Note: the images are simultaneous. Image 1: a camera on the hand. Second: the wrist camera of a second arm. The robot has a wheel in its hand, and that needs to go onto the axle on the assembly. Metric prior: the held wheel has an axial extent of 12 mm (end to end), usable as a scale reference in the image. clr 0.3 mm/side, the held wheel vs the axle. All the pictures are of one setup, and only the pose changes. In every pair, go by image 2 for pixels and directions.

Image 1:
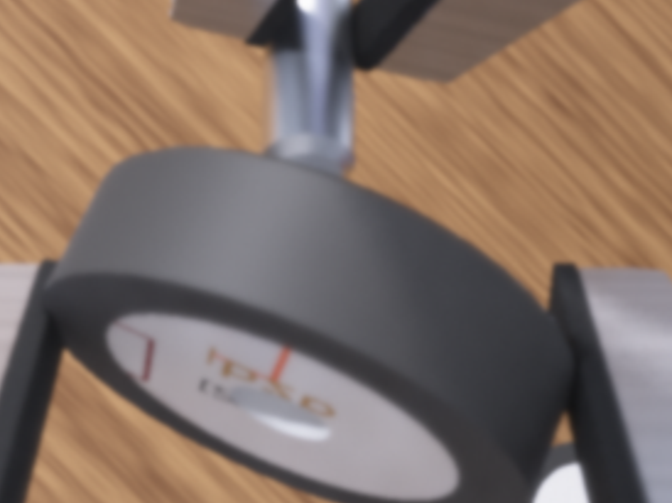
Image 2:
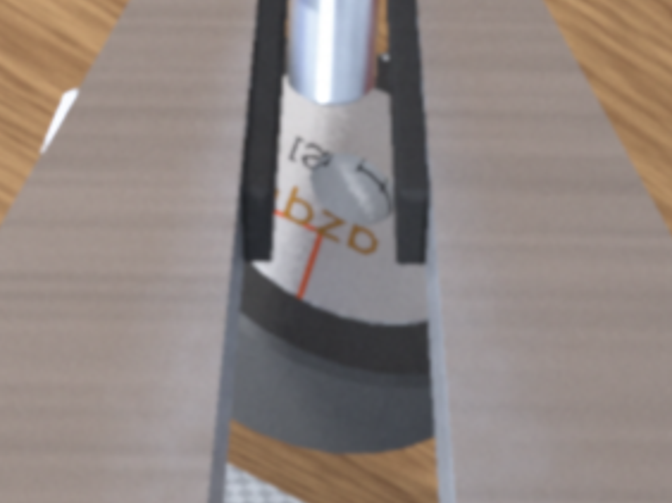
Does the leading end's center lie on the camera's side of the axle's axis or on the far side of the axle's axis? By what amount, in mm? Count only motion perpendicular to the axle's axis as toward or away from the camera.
0 mm

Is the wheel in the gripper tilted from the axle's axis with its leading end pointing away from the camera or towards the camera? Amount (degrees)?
towards, 14 deg
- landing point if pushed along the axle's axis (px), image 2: [358, 89]
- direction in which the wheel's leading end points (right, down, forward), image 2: [0.34, -0.74, -0.58]

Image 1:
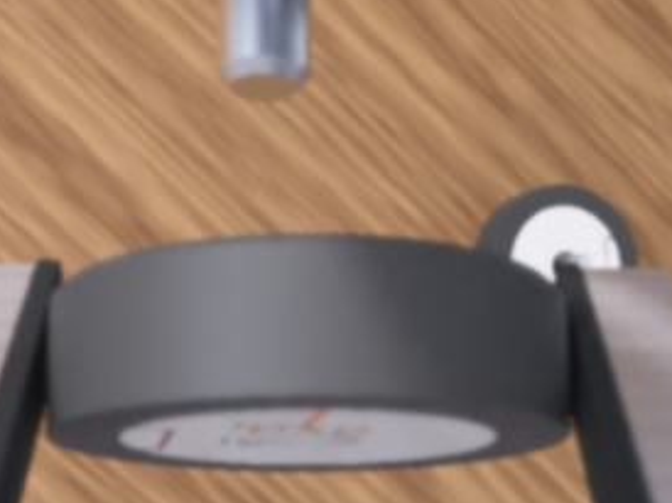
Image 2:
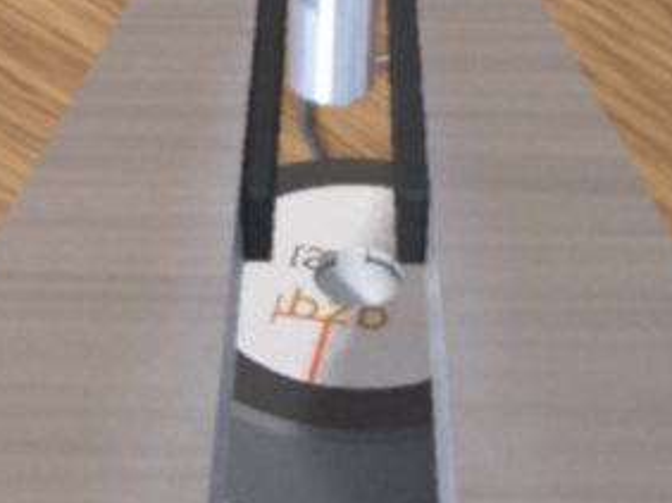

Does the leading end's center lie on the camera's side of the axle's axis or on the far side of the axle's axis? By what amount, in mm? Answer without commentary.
camera's side, 2 mm

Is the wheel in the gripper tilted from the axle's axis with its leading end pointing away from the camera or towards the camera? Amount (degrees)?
towards, 2 deg
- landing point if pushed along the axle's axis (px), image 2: [368, 101]
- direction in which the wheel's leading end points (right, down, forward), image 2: [0.01, -0.91, -0.42]

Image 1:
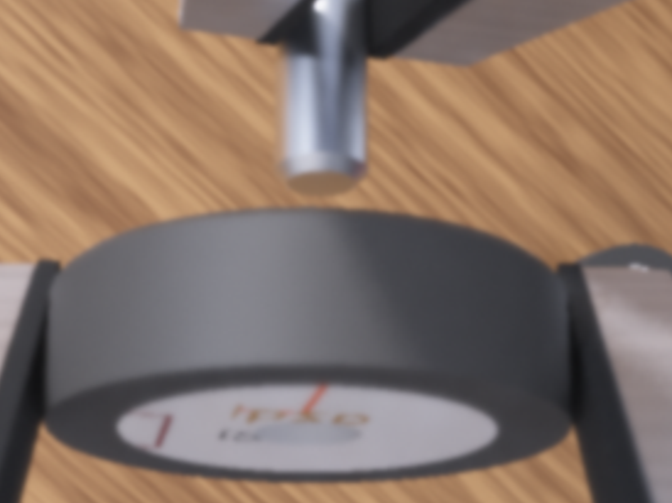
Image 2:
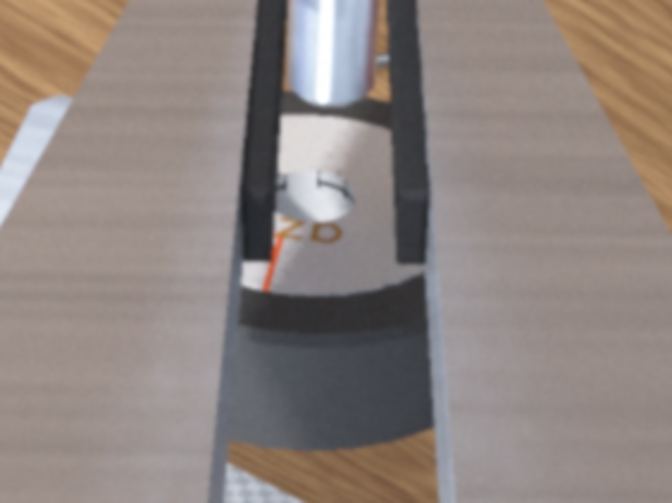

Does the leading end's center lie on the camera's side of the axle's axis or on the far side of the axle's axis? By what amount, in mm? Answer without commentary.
camera's side, 1 mm

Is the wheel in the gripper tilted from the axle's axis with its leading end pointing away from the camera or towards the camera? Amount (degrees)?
0 deg
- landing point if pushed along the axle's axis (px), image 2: [314, 95]
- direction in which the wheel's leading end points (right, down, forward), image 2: [0.03, -0.92, -0.39]
